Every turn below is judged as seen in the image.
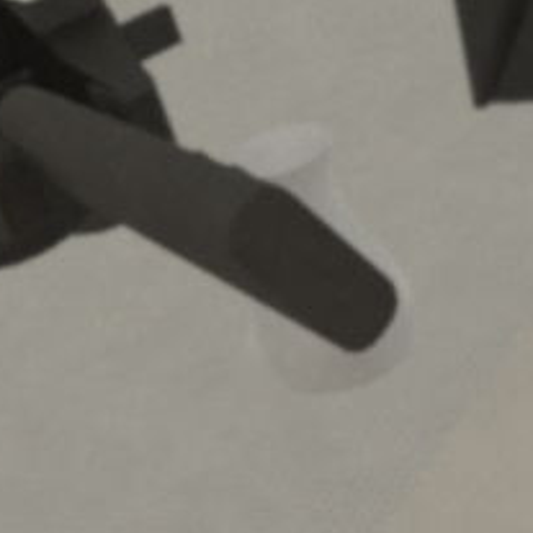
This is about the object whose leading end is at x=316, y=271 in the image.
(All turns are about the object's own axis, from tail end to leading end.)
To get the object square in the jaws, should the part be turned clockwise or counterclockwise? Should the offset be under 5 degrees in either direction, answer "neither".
Clockwise
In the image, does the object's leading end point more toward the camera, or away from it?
Toward
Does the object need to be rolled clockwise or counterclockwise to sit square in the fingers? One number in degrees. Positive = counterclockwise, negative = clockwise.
-27
